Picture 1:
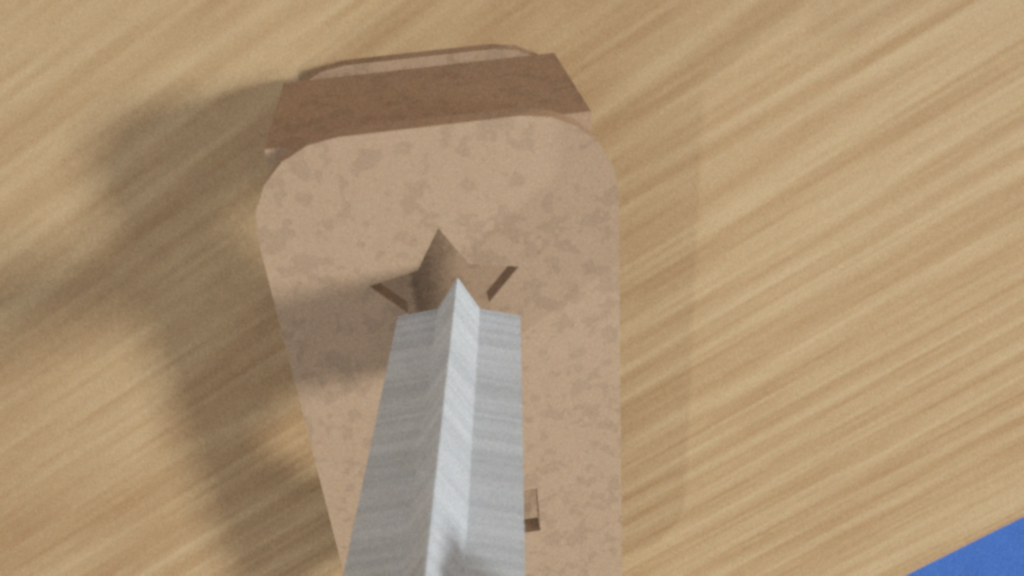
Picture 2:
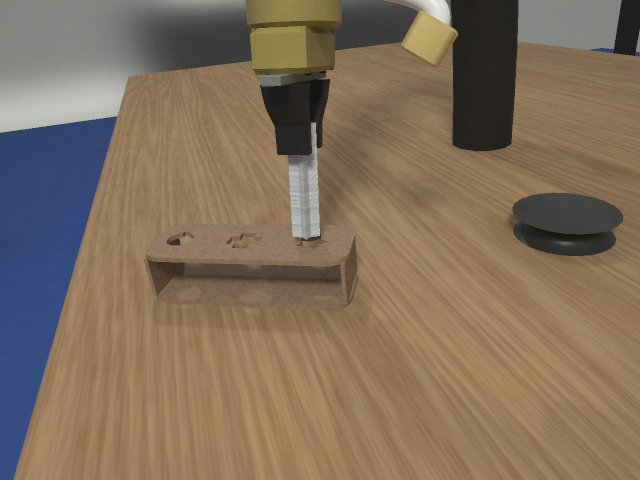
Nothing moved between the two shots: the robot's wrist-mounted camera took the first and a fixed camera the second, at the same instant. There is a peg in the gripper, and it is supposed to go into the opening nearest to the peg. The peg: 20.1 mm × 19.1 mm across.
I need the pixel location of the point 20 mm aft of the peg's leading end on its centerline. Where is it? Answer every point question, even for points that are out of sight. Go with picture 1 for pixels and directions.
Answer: (452, 408)
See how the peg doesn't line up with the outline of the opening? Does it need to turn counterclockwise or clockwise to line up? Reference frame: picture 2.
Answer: counterclockwise
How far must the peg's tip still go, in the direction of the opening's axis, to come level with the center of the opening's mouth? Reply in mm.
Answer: 6.0 mm
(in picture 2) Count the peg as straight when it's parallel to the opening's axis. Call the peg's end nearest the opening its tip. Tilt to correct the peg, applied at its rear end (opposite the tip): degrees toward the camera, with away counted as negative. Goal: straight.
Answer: 7°
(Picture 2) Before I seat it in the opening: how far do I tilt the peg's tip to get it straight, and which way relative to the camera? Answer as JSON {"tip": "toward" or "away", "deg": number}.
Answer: {"tip": "away", "deg": 7}
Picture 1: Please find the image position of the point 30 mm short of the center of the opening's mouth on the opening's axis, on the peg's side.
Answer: (462, 408)
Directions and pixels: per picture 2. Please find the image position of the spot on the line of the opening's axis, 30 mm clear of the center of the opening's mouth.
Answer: (308, 204)
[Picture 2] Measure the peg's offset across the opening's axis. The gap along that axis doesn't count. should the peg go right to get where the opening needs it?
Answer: yes
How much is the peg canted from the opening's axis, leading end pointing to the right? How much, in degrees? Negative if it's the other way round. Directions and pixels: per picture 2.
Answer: -3
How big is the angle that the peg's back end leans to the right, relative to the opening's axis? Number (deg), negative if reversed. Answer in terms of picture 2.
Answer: +3
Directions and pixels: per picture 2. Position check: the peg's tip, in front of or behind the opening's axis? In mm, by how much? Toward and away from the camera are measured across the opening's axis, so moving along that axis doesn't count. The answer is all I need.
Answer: In front, 0.3 mm
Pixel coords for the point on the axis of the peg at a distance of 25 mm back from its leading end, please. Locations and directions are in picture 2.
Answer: (304, 202)
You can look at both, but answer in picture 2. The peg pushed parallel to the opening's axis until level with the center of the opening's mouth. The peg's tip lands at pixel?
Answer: (307, 242)
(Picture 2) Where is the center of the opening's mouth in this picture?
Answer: (312, 241)
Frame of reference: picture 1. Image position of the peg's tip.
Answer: (459, 332)
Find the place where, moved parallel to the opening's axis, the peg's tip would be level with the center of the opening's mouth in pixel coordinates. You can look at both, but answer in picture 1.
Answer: (456, 313)
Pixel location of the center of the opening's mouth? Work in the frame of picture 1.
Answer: (447, 296)
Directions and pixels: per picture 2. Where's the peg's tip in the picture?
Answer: (306, 235)
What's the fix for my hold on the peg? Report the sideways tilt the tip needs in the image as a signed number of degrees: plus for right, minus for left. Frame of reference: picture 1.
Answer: -8°
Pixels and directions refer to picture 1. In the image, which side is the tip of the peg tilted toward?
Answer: Right
